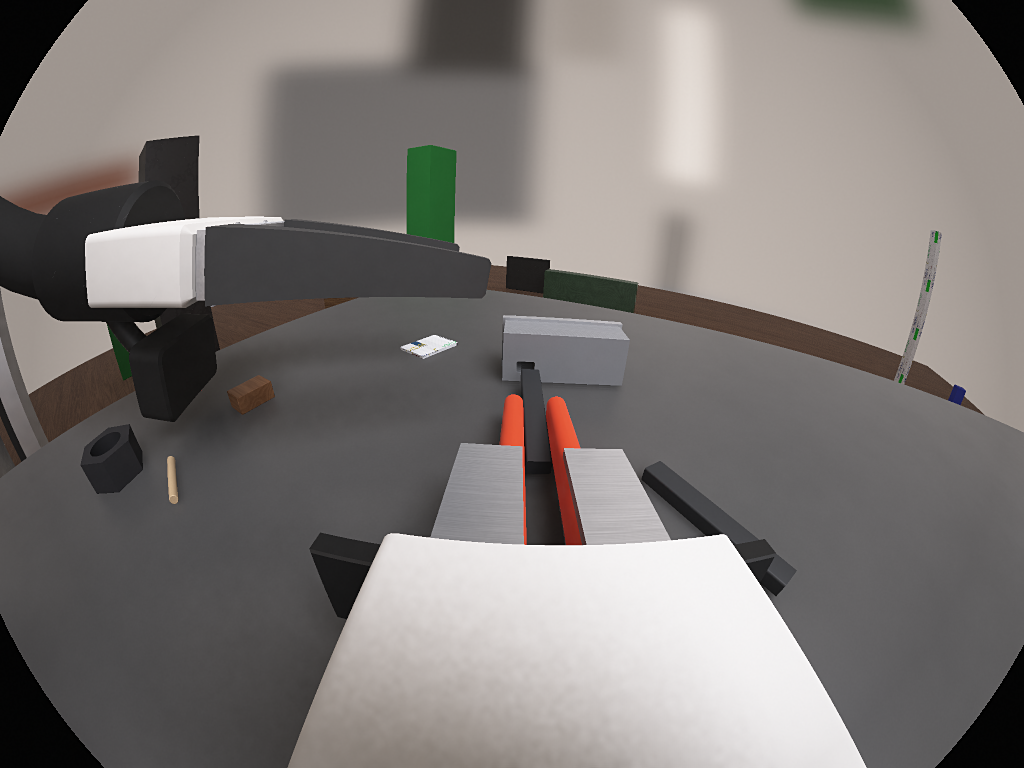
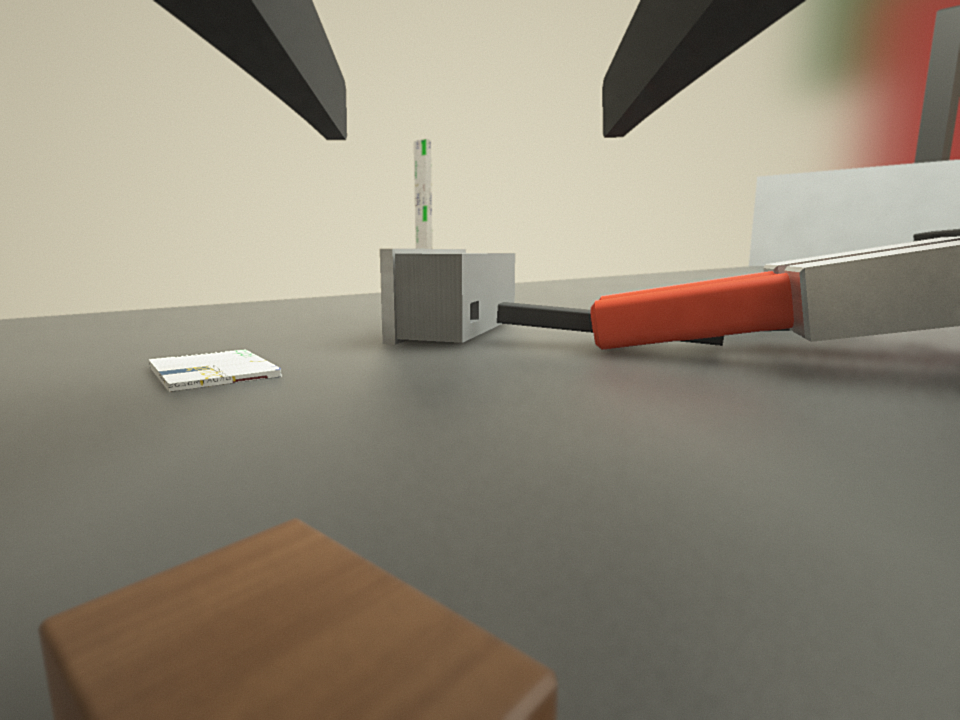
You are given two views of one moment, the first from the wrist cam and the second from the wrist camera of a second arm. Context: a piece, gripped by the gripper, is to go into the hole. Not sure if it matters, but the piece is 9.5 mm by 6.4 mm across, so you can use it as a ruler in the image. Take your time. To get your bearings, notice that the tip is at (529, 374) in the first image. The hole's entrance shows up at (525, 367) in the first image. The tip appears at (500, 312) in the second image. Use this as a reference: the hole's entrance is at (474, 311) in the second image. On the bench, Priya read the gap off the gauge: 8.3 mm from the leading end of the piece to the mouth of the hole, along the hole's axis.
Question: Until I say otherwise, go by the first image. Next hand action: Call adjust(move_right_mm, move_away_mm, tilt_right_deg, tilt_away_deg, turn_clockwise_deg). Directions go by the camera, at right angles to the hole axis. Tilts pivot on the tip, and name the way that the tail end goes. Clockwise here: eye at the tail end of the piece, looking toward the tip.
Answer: adjust(-2.2, -0.4, -2, -4, 0)
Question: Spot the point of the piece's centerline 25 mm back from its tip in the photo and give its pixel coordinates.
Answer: (532, 401)
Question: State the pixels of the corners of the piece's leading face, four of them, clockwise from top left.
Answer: (521, 368), (539, 369), (538, 380), (520, 379)
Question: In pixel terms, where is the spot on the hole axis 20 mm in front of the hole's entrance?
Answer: (525, 384)
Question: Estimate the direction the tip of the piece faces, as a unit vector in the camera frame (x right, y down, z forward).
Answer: [-0.02, -0.49, 0.87]
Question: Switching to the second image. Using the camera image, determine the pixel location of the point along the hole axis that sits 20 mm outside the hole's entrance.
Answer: (533, 313)
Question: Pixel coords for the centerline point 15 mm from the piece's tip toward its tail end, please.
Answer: (545, 316)
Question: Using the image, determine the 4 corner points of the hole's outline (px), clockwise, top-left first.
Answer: (469, 302), (479, 300), (479, 319), (470, 323)
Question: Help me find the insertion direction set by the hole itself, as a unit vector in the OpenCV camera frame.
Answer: [-0.95, -0.06, 0.31]
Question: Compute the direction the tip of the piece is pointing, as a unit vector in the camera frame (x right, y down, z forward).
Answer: [-0.96, -0.11, 0.27]
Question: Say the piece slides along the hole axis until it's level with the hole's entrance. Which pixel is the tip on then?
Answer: (476, 311)
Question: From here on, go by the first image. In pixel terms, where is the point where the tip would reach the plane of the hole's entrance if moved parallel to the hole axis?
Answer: (529, 367)
